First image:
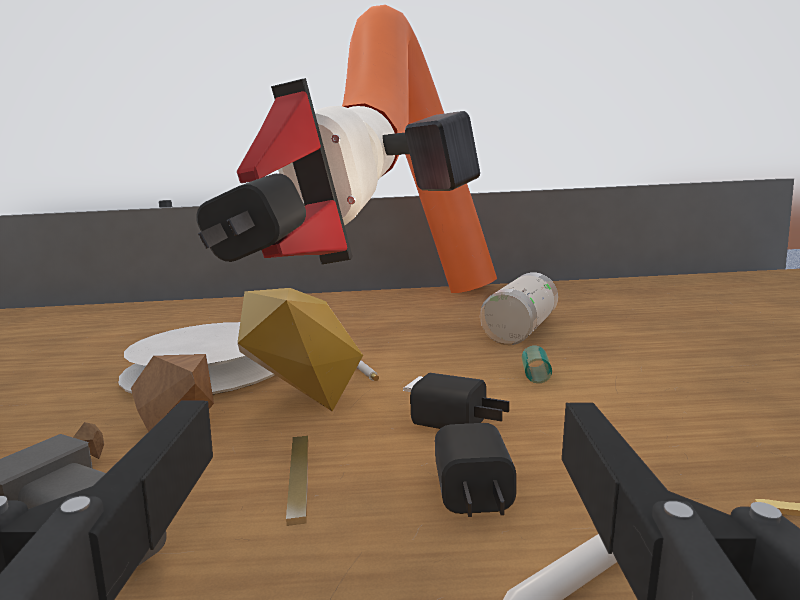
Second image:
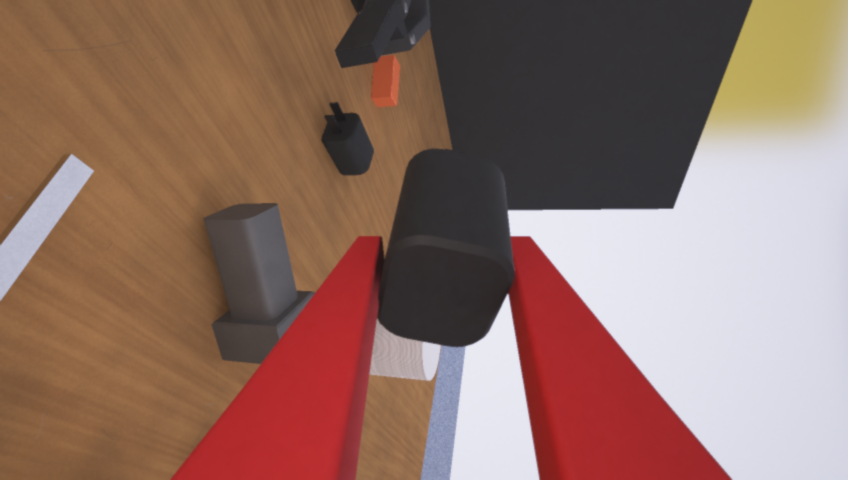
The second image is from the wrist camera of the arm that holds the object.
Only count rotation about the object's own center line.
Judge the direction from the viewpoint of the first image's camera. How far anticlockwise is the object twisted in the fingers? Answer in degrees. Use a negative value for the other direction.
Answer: 12
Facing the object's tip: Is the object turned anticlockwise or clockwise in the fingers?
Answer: Anticlockwise
